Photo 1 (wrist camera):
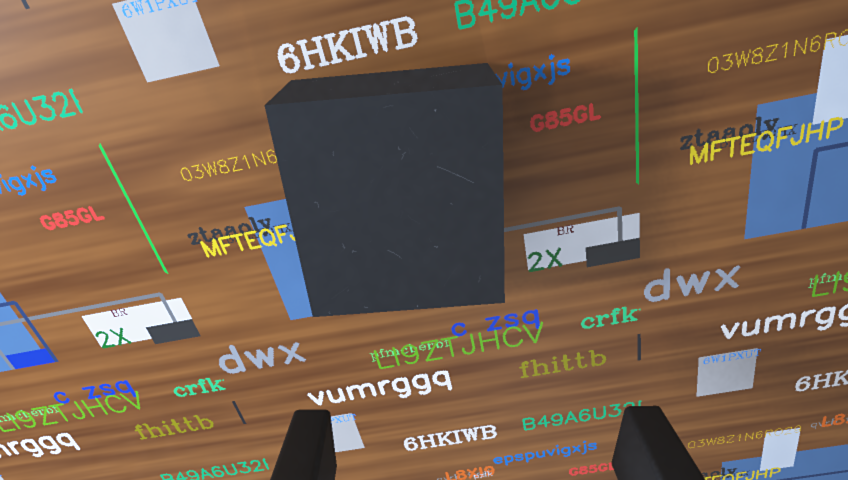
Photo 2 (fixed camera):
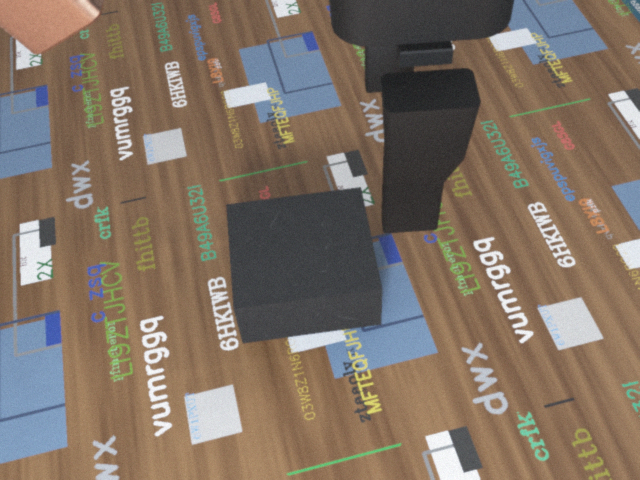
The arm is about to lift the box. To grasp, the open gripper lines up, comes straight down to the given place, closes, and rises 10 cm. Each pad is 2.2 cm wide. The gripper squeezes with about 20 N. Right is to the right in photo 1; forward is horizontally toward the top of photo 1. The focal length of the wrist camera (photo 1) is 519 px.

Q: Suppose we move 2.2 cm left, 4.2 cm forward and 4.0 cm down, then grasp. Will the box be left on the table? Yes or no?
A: No

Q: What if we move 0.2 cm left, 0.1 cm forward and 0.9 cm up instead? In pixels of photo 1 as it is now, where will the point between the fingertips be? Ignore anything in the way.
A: (469, 466)

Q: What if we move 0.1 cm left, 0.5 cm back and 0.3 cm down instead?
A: (469, 443)
